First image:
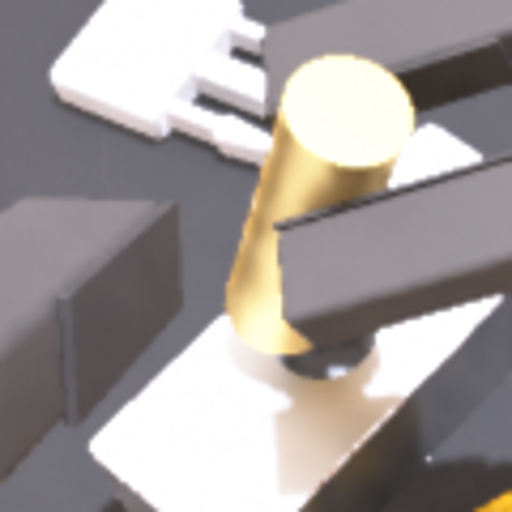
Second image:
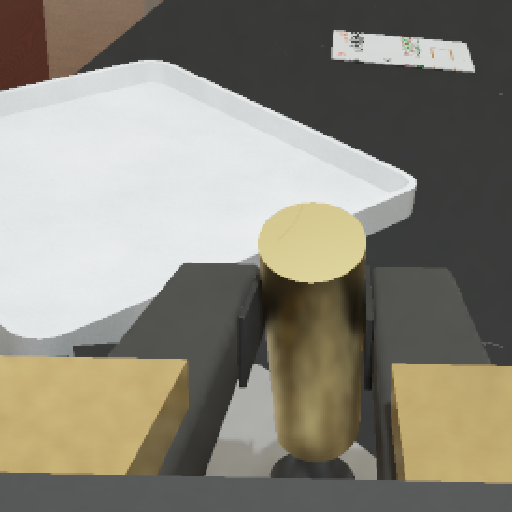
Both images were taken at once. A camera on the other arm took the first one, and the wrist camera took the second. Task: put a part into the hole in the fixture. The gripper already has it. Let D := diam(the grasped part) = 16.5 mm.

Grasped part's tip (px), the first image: [280, 306]
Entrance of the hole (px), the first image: [324, 331]
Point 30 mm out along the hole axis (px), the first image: [292, 226]
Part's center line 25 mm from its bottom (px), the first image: [309, 223]
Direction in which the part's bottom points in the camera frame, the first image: [-0.31, 0.47, 0.83]
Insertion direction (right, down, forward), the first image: [0.02, 0.52, 0.86]
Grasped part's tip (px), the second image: [316, 424]
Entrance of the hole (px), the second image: [312, 478]
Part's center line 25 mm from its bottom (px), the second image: [314, 350]
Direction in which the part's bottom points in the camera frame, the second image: [-0.01, 0.61, 0.79]
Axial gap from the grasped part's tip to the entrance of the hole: 9.4 mm
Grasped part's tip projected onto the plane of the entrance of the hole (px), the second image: [313, 460]
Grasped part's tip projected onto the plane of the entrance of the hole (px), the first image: [290, 336]

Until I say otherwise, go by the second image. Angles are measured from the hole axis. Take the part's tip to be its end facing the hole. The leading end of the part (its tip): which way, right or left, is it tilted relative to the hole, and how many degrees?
Right, 4°

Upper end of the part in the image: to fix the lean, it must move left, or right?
right

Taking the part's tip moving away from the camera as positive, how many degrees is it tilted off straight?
19°

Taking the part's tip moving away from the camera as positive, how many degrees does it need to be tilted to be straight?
-19°

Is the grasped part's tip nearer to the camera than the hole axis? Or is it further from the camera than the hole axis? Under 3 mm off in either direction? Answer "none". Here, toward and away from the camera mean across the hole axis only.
Further

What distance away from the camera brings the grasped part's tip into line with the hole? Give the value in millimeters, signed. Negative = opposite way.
-5.3
